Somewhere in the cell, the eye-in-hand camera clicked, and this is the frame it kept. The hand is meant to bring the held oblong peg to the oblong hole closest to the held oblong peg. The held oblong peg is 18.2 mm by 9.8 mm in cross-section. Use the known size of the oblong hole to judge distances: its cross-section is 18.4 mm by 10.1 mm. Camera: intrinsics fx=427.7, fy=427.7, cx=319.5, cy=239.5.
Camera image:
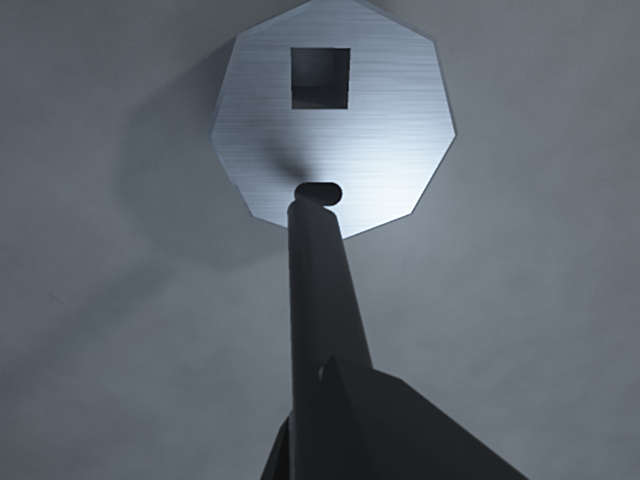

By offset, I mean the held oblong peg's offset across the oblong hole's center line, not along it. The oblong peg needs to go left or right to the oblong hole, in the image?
Right
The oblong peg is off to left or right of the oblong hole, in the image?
Left
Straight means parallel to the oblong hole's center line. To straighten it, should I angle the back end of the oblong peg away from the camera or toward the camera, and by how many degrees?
Toward the camera, 2 degrees
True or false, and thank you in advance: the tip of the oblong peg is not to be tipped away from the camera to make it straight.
False
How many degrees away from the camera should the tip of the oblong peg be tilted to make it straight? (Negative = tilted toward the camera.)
2°
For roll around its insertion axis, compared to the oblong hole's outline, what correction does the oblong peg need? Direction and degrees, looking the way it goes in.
Counterclockwise 28°
